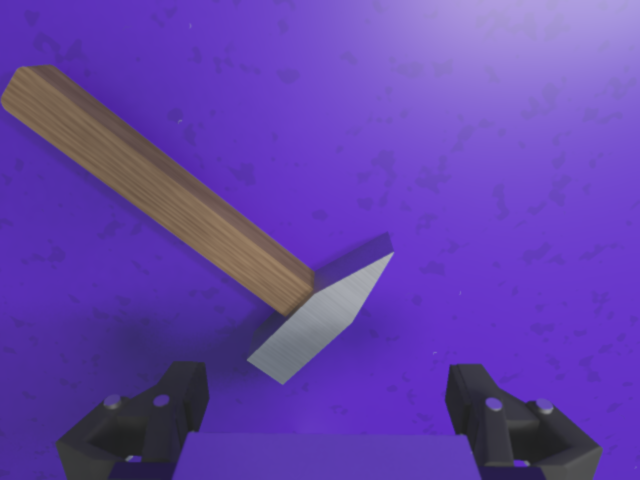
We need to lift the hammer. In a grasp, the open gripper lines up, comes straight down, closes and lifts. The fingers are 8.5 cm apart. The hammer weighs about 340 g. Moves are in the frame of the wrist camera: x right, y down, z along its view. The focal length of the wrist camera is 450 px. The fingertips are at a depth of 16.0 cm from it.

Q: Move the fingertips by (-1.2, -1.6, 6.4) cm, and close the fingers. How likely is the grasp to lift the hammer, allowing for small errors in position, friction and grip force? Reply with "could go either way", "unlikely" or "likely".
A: likely

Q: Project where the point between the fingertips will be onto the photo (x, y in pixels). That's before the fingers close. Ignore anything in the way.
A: (300, 308)

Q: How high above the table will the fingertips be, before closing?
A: 1.1 cm
